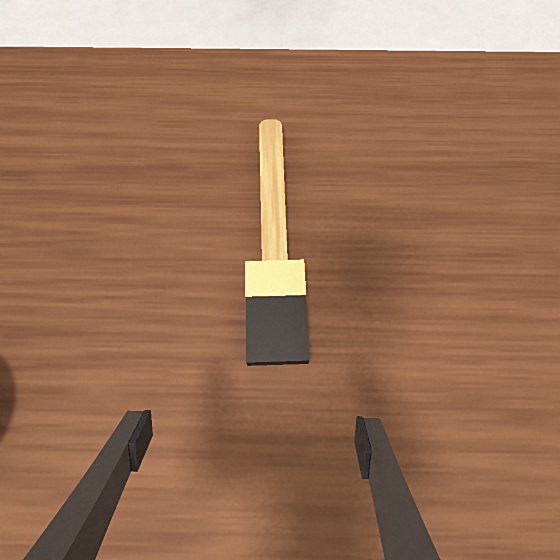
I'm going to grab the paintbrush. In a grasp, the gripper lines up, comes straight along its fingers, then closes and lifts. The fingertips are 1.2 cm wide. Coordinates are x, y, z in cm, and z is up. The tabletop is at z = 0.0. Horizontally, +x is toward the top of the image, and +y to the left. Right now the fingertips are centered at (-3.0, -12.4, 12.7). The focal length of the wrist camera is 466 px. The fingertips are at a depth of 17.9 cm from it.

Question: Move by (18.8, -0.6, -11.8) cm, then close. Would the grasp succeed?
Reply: Yes.
